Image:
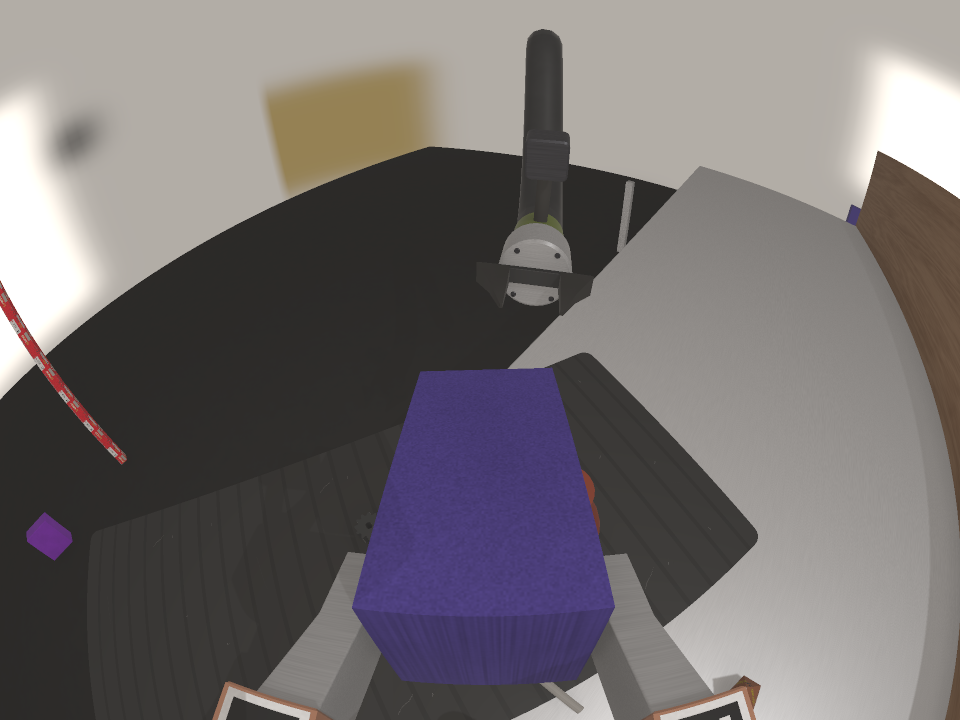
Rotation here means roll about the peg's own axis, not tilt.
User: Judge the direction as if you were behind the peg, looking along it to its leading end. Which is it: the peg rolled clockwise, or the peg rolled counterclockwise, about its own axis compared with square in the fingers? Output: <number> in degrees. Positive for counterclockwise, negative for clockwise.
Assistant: 2
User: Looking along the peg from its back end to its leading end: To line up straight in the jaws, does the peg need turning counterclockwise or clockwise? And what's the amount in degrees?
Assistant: 2° clockwise
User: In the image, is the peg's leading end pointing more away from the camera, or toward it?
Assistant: Away
